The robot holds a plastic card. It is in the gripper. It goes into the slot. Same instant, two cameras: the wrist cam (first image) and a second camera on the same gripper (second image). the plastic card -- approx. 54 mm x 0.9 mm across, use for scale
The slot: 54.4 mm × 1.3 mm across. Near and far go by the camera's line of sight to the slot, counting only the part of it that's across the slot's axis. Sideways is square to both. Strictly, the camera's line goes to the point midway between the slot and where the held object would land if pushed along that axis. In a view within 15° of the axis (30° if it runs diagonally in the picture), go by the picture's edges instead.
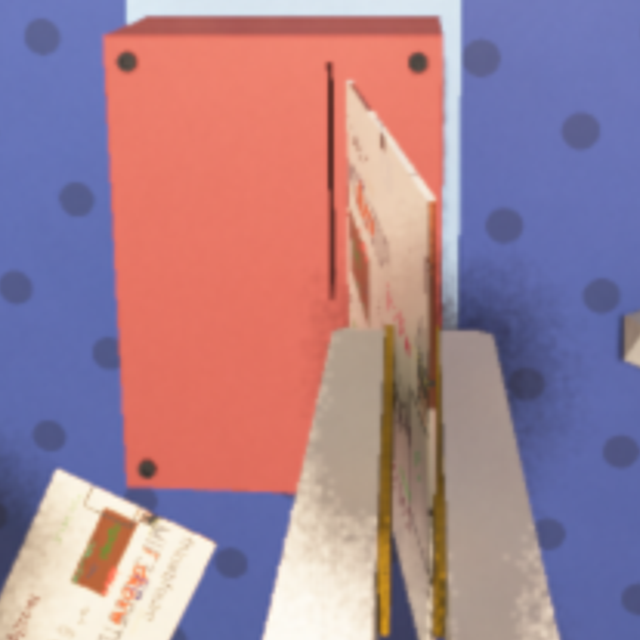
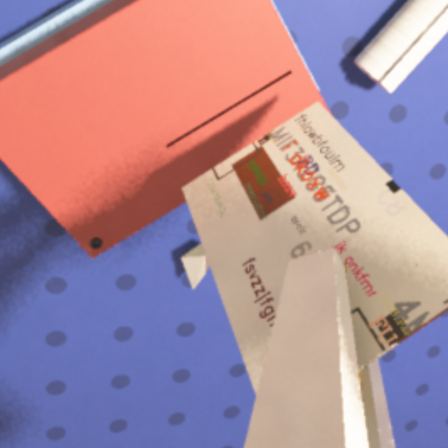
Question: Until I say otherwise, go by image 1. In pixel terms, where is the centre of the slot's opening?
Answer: (331, 184)
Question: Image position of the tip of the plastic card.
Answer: (350, 216)
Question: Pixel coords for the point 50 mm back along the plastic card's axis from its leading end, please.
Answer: (385, 315)
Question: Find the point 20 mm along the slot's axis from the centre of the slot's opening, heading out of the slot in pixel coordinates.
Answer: (323, 213)
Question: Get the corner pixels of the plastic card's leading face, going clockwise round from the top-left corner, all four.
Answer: (346, 86), (351, 86), (353, 341), (349, 341)
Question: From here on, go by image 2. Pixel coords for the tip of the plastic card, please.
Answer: (251, 144)
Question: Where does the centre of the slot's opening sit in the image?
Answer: (229, 108)
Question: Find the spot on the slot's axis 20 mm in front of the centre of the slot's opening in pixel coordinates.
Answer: (238, 128)
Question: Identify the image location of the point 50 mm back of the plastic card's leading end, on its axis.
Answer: (310, 240)
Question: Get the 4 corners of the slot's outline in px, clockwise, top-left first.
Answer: (167, 144), (288, 71), (290, 74), (169, 146)
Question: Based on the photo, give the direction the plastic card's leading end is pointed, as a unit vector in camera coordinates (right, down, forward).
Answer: [-0.36, -0.46, 0.81]
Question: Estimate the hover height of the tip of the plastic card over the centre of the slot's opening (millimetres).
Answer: 23.8 mm
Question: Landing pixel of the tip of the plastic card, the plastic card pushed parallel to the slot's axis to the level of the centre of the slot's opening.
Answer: (238, 119)
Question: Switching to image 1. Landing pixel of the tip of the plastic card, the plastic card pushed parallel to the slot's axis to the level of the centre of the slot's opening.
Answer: (357, 180)
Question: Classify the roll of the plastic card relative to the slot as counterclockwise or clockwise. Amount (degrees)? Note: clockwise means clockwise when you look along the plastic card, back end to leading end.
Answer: 0 deg
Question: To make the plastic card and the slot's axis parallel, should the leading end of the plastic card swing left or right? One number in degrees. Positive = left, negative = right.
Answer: -9
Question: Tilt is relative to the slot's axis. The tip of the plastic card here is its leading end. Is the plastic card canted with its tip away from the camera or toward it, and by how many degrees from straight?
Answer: Tip away from the camera, 5°
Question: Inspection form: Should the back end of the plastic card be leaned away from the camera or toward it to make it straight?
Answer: The back end should be leaned 5° away from the camera.
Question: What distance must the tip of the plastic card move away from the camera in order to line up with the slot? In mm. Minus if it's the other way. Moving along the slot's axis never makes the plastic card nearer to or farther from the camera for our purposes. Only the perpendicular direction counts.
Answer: 2.2
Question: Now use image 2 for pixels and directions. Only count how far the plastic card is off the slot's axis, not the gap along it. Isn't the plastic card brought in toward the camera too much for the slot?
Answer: No
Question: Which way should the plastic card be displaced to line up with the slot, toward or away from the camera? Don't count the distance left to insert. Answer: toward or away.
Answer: toward
